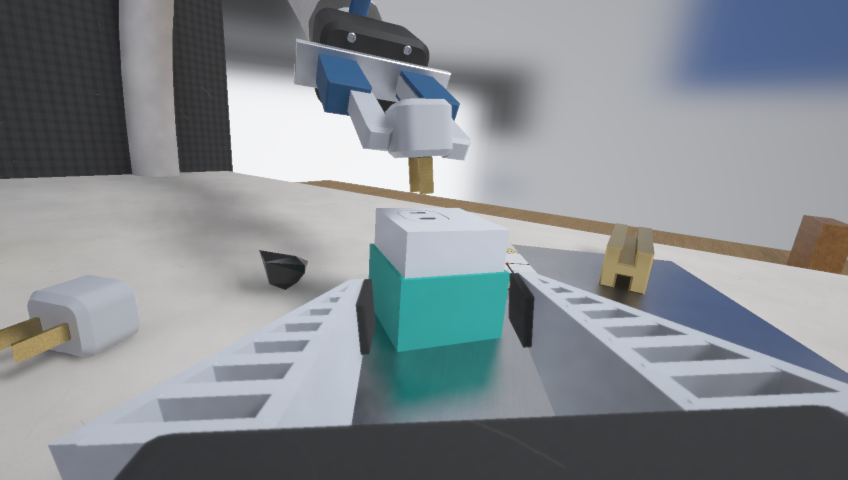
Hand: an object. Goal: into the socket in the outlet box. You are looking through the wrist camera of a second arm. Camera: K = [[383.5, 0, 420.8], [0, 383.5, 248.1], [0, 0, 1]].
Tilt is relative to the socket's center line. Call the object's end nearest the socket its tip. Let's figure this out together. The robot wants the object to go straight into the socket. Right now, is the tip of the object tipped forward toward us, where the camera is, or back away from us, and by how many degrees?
Forward toward us, 3 degrees.
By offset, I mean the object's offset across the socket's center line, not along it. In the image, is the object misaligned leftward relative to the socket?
Yes
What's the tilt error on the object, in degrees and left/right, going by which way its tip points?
7° right
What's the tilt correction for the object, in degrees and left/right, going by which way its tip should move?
7° left
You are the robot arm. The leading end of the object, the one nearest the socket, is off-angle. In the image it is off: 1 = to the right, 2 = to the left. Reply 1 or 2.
1
